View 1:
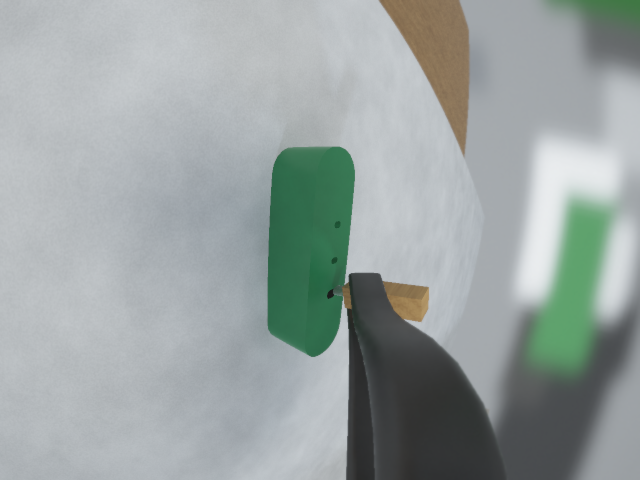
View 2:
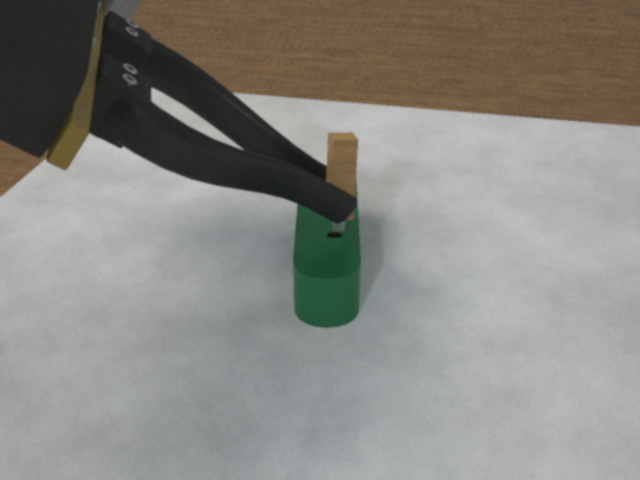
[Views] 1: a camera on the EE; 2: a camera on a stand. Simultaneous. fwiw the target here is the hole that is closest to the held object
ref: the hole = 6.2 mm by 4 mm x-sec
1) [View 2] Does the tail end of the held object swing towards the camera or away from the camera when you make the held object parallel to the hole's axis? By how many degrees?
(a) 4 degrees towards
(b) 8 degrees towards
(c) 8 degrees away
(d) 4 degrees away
b

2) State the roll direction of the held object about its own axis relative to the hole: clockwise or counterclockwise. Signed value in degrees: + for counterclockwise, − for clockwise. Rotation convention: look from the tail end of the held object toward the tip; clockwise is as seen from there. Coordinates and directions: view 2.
11

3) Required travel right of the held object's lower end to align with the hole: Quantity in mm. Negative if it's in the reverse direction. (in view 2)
-2

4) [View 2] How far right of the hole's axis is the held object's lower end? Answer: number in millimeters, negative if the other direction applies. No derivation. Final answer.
2

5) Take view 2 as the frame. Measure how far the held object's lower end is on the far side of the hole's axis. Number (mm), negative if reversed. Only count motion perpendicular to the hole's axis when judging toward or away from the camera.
2

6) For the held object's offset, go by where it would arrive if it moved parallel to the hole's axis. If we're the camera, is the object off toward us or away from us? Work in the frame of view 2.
away from us

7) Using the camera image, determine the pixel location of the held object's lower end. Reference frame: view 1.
[336, 289]

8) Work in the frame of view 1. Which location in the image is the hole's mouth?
[331, 293]

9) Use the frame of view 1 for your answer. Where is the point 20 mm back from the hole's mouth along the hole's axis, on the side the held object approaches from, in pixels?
[371, 308]

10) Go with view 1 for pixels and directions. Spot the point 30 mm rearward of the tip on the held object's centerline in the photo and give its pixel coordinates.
[401, 300]

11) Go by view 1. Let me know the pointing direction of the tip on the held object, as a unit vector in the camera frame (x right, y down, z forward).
[-0.81, -0.06, 0.59]

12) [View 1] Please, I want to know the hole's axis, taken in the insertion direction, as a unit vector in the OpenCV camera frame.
[-0.78, -0.19, 0.59]

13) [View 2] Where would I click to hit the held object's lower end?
[338, 230]

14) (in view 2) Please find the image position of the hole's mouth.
[334, 235]

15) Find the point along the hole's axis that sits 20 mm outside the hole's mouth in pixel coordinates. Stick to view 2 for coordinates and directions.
[334, 191]

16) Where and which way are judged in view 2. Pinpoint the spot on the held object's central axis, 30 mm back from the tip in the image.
[341, 159]

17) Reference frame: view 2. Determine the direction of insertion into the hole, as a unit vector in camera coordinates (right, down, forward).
[0.00, 0.84, 0.54]

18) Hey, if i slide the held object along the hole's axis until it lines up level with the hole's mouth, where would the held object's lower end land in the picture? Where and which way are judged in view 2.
[338, 232]

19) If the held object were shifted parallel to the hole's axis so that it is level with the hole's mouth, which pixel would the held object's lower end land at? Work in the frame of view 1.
[333, 289]

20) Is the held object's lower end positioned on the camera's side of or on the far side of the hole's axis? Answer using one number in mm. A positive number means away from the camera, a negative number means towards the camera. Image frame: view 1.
1

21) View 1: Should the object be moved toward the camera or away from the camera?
toward the camera

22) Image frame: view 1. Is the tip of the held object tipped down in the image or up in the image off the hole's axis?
down

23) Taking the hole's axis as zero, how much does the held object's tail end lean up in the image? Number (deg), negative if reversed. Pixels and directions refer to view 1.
8
